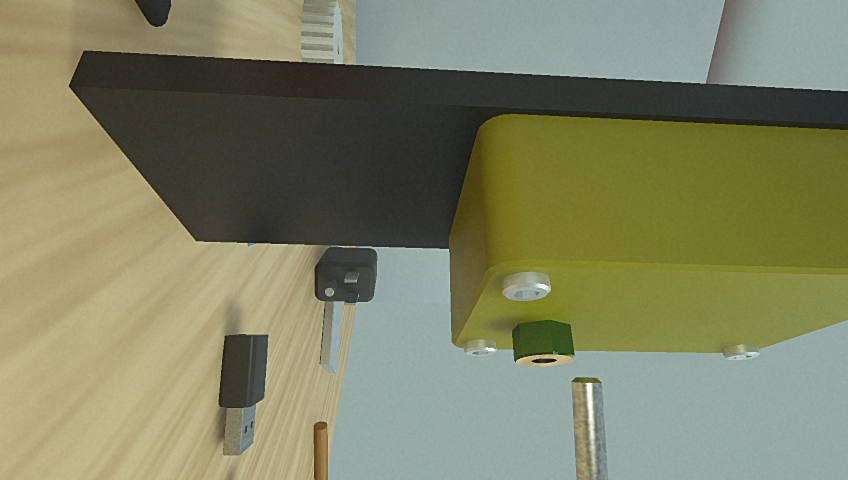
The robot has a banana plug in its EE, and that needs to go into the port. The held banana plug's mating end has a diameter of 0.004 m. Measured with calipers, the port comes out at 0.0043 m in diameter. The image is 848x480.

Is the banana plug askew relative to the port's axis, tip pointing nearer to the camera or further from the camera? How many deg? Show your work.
If it were straight, the banana plug would be seen about 81° from end-on
It's seen about 93° from end-on
Its back end leans 93 - 81 = 12° further from the camera, so its tip points nearer to the camera
So: 12 deg nearer
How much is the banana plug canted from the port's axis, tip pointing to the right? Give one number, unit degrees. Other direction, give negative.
4
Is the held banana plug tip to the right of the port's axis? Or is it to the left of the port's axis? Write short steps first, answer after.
Tip at (586, 377), port at (544, 360)
Gap along the axis ≈ 5.6 mm
Pushed straight in, it lands at (580, 337)
Its miss has a component of 38.8 px to the right
Scale that way ≈ 6.57 px/mm
Offset = 38.8 / 6.57 = 5.9 mm
So: Right
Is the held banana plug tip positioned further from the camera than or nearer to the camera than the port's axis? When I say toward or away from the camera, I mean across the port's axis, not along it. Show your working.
Tip at (586, 377), port at (544, 360)
Gap along the axis ≈ 5.6 mm
Pushed straight in, it lands at (580, 337)
Its miss has a component of 20.9 px nearer to the camera
Scale that way ≈ 1.42 px/mm
Offset = 20.9 / 1.42 = 14.7 mm
So: Nearer
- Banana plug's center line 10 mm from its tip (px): (590, 455)
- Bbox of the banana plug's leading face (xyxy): [575, 377, 597, 378]
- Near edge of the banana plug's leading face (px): (586, 378)
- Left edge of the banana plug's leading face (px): (575, 377)
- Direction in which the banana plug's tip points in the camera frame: [0.02, -0.97, 0.23]
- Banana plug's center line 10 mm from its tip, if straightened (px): (597, 457)
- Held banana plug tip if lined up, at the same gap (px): (547, 394)
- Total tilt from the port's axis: 13 deg
